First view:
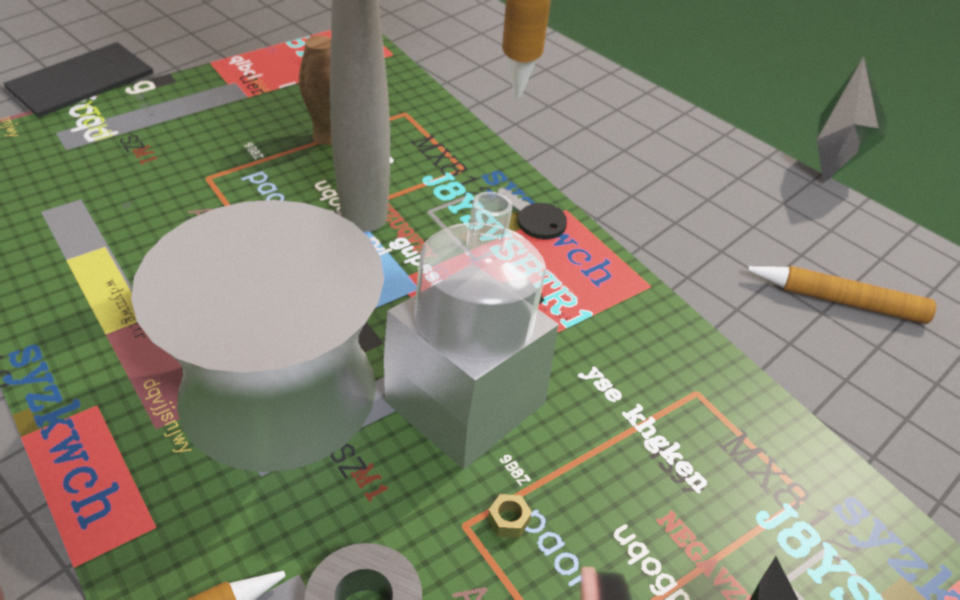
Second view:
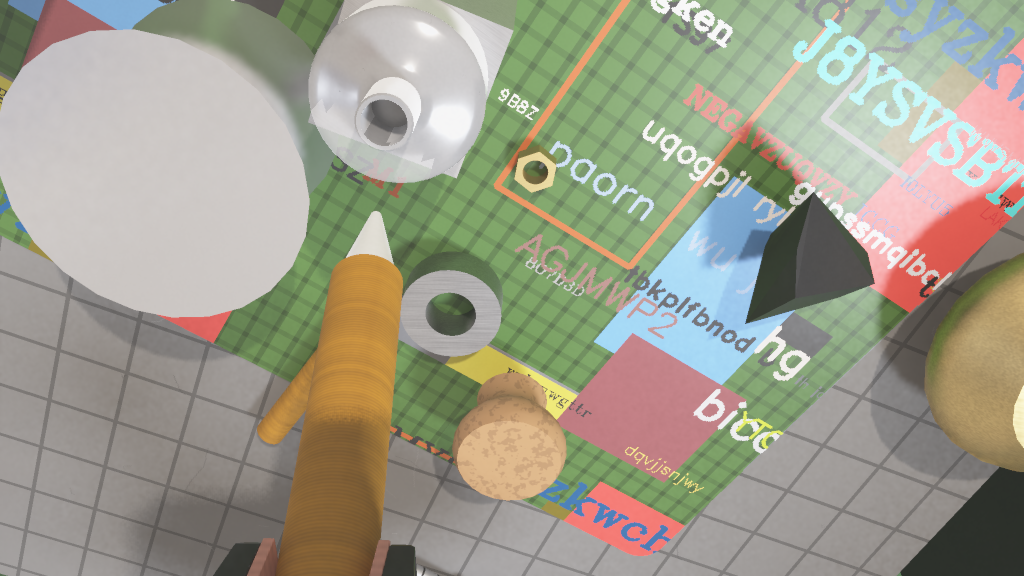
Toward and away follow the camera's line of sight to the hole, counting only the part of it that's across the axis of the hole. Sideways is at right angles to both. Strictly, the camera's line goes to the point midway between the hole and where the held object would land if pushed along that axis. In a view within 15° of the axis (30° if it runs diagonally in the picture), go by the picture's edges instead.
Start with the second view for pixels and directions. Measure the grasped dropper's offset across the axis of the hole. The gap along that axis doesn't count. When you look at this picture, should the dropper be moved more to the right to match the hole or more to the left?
left

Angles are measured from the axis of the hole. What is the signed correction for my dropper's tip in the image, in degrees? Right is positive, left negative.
9.2°

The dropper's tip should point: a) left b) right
b

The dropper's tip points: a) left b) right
a

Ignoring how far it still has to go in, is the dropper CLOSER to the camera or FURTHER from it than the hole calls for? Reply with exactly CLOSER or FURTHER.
FURTHER

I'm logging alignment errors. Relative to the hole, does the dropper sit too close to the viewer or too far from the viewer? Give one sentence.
It sits too far from the viewer.

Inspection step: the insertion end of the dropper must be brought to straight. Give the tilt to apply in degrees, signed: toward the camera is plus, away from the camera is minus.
-13.8°
